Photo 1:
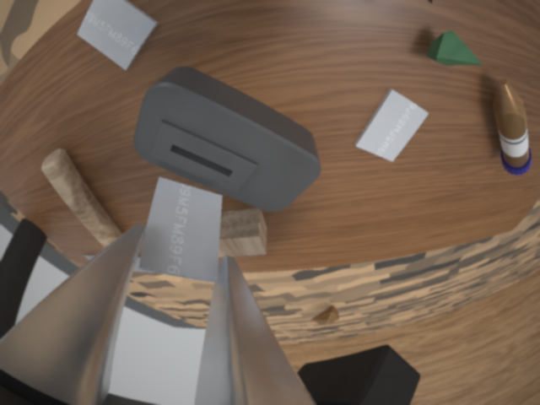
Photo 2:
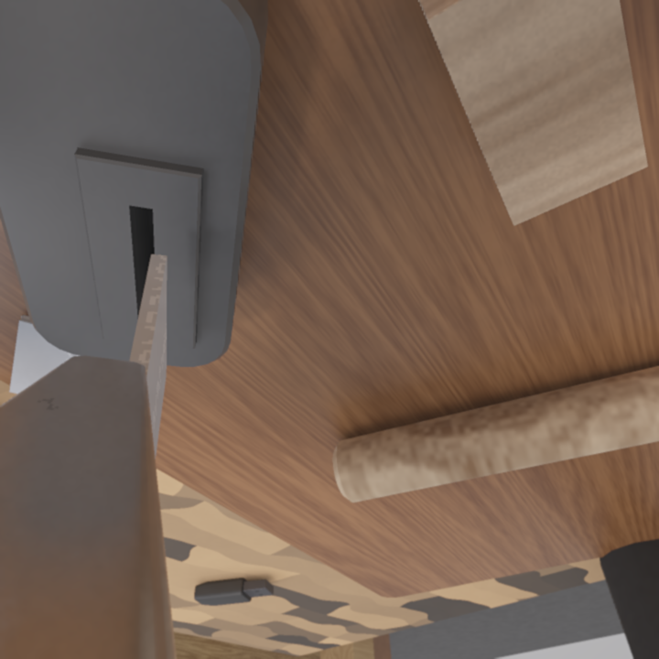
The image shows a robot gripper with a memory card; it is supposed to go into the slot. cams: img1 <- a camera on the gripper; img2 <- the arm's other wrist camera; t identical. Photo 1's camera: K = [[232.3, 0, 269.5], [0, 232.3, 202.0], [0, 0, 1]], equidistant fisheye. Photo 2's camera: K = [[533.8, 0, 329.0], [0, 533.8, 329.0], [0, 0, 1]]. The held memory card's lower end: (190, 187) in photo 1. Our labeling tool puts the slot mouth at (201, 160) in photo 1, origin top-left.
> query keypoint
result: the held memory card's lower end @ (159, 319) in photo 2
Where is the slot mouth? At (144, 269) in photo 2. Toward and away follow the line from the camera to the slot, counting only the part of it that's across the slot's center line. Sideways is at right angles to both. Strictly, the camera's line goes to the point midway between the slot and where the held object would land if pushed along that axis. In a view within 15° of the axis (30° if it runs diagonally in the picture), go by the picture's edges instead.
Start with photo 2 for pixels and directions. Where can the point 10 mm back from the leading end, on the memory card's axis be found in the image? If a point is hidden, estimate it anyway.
(152, 364)
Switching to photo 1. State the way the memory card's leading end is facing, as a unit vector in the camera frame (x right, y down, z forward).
[-0.05, -0.83, 0.55]
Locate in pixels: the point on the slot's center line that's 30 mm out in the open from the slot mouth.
(180, 226)
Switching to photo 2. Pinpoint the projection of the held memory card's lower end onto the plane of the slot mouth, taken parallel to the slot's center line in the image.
(171, 273)
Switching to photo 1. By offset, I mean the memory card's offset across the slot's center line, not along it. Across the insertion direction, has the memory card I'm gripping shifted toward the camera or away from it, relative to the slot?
It has shifted away from the camera.
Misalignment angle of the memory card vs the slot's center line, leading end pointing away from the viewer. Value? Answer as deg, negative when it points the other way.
-6
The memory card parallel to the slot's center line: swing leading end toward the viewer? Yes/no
no
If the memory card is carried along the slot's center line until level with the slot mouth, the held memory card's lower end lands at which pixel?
(197, 168)
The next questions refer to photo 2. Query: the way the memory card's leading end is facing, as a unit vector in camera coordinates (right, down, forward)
[-0.14, -0.65, 0.75]
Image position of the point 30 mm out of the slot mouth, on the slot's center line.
(96, 422)
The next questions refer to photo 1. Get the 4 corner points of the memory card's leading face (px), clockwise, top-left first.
(159, 176), (222, 195), (220, 198), (158, 179)
